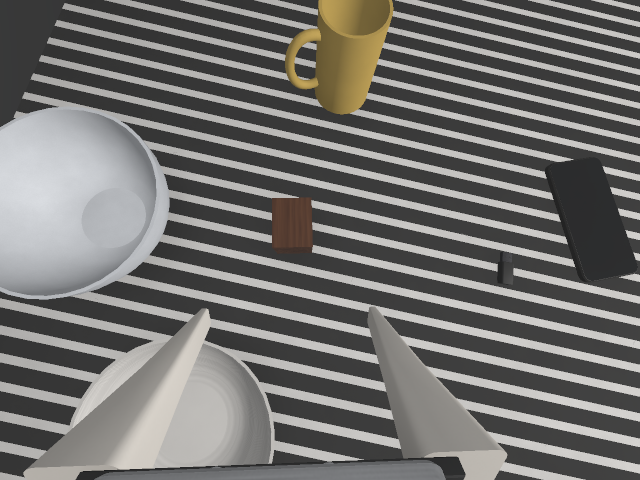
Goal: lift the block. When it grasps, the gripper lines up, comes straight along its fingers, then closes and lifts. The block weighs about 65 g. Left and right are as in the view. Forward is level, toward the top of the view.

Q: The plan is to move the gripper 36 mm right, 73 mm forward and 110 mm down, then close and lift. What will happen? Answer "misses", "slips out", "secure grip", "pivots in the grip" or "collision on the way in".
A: collision on the way in

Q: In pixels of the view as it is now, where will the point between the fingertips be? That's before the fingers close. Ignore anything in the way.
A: [331, 233]

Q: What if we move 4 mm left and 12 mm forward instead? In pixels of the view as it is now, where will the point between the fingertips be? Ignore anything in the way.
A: [284, 295]

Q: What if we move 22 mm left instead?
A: [254, 315]

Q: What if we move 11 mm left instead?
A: [272, 315]

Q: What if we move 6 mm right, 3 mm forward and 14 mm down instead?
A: [300, 308]

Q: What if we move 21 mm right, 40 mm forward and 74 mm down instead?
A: [318, 261]

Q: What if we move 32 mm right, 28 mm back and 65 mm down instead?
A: [331, 340]

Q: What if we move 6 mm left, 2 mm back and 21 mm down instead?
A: [283, 314]

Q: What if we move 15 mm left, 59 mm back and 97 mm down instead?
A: [279, 369]
